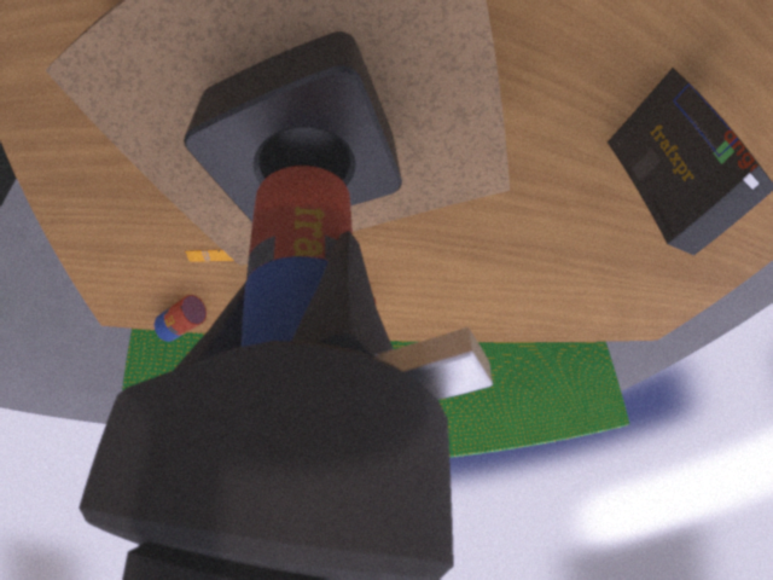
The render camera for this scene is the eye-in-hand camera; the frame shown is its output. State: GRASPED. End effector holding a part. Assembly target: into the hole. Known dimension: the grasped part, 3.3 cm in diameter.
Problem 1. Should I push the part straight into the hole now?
Yes. It's lined up and straight, so slide it straight in.
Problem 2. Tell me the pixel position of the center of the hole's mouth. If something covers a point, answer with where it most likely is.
(304, 167)
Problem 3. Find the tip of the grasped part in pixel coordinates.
(302, 200)
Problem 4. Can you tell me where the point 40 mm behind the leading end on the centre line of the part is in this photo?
(301, 301)
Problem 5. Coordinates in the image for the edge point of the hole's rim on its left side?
(258, 166)
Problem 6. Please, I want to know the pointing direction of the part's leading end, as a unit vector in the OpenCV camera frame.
[-0.11, -0.86, 0.49]
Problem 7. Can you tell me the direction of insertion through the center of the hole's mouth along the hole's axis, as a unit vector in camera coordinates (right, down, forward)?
[-0.11, -0.86, 0.49]
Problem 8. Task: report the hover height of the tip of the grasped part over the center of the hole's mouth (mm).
17.6 mm
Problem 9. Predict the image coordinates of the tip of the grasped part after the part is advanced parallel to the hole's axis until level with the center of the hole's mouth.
(304, 167)
